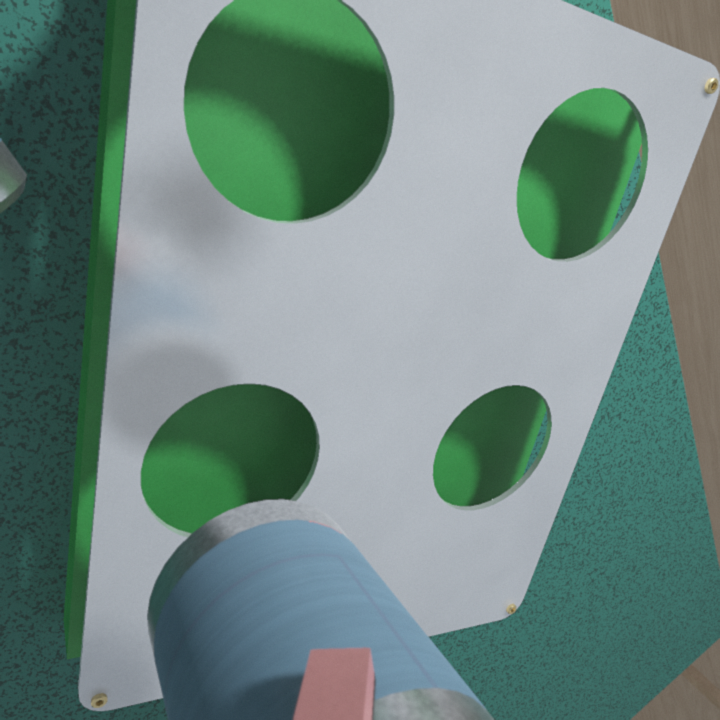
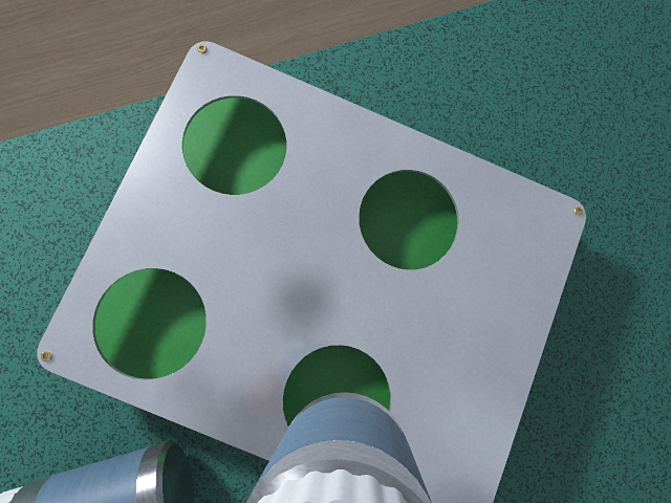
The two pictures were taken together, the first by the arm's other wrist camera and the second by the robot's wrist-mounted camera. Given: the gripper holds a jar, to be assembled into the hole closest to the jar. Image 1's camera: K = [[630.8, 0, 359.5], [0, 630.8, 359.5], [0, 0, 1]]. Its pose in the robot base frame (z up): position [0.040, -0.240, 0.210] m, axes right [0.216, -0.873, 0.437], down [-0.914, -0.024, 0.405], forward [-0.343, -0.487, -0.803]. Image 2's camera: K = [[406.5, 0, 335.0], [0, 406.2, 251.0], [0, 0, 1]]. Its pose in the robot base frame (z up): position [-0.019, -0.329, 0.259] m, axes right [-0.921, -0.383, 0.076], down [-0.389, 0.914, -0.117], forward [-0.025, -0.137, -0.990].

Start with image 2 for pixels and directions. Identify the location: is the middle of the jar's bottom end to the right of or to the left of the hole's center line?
Left
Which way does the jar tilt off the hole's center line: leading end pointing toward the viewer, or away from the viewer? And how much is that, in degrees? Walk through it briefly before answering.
Leading end at (345, 457)
20 mm back along its center line: (343, 482)
If it were straight, that would be at (352, 483)
The difference has a component of 4.3 px toward the viewer
At about 3.62 px/mm, that's 4.3 / 3.62 = 1.2 mm
Its tail end leans asin(1.2 / 20) = 3° that way, so its leading end points away from the viewer
Final answer: 3 deg away
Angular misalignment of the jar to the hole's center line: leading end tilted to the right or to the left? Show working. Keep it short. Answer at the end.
Leading end at (345, 457)
20 mm back along its center line: (343, 482)
If it were straight, that would be at (352, 483)
The difference has a component of 7.8 px to the left
At about 3.49 px/mm, that's 7.8 / 3.49 = 2.2 mm
Its tail end leans asin(2.2 / 20) = 6° that way, so its leading end points to the right
Final answer: Right
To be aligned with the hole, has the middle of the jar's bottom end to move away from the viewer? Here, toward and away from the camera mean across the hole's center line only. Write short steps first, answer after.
Image 2: leading end at (345, 457), hole at (337, 400)
Image 1: leading end at (254, 589), hole at (235, 465)
Let g be the gap along the axis, d the offset away from image 2's camera, and s the offset to the right in image 2
s ≈ -3.2 mm
In image 2 it looks 17.8 mm out along the axis: 0.24 g + 0.97 d + 0.03 s = 17.8
In image 1 it looks 24.3 mm out along the axis: 0.61 g + 0.12 d + 0.79 s = 24.3
Solving: g = 42.4 mm, d = 8.0 mm
Final answer: No
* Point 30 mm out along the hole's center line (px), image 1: (272, 536)
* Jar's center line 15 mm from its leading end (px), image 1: (277, 637)
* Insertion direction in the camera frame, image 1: [-0.44, -0.40, 0.80]
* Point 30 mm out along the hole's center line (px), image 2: (344, 420)
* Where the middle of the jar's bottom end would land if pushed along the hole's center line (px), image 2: (335, 419)
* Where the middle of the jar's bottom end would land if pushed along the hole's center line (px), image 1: (204, 475)
